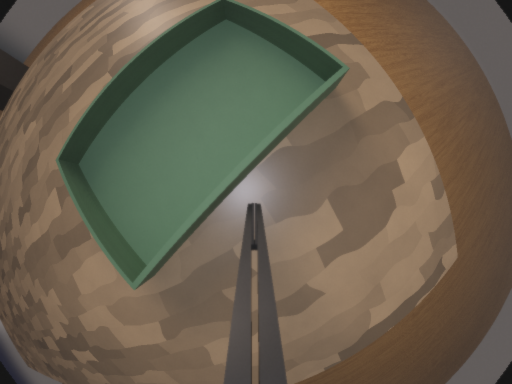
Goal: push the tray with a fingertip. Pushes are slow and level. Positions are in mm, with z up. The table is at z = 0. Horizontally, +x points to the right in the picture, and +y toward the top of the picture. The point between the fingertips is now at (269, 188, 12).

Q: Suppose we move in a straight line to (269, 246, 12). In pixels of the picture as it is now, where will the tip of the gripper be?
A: (253, 118)

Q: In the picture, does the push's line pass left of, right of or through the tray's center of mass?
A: Right of it

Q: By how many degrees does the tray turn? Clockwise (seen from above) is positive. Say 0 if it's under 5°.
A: -14

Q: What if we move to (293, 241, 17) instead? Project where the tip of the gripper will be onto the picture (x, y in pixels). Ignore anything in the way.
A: (291, 123)
